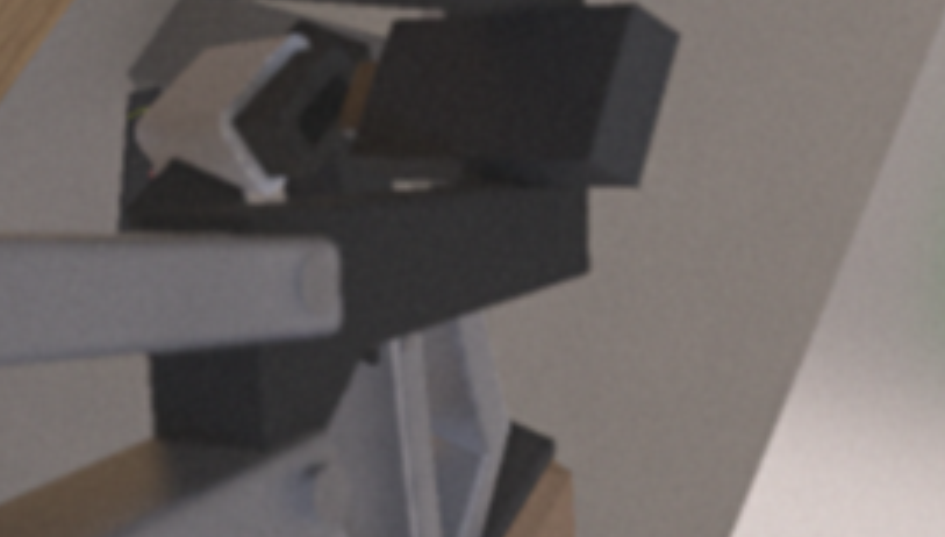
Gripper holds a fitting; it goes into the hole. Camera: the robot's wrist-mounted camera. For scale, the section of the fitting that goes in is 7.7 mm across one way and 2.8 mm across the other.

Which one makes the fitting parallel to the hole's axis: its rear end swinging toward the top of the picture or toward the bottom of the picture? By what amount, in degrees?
Up, 2.9 deg
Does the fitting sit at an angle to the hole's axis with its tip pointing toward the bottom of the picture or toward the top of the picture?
Up
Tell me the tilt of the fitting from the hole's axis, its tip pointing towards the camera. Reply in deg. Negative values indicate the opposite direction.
-4.1
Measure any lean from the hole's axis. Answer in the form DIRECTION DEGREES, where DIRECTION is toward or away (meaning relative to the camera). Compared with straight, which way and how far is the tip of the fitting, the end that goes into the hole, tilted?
away 4.1
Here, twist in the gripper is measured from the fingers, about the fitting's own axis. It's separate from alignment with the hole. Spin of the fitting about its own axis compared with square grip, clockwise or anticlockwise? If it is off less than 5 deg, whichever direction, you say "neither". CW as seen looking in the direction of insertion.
Clockwise
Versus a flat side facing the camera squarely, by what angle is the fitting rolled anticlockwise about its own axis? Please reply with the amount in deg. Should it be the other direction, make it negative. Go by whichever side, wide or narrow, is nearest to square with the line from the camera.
-24.3
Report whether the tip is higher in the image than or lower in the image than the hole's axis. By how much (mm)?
Higher, 0.4 mm
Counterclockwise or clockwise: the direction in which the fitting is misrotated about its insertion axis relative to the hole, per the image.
counterclockwise
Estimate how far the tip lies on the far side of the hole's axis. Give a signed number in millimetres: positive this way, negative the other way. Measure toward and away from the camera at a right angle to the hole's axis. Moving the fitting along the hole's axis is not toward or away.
-0.3
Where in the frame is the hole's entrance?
(325, 108)
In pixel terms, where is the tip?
(356, 101)
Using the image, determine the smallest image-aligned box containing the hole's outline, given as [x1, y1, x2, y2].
[293, 69, 356, 148]
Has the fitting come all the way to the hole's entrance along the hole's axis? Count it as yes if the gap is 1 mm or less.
No
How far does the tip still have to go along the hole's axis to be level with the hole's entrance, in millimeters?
5.4 mm
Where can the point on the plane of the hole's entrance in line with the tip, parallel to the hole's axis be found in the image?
(323, 105)
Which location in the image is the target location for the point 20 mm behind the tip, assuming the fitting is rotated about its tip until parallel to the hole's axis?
(490, 87)
